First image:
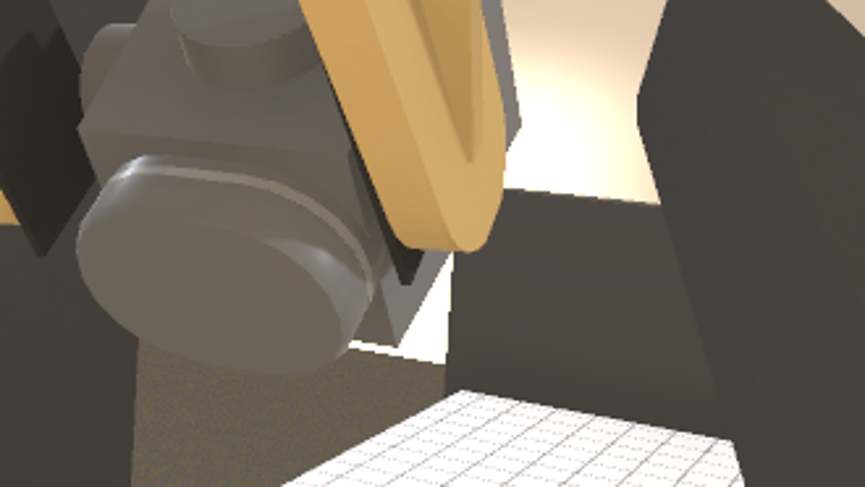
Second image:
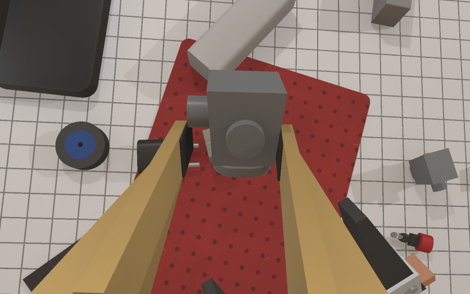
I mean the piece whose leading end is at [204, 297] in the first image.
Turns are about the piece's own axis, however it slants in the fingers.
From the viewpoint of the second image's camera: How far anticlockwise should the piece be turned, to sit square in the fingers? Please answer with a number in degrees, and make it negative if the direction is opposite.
-4.5
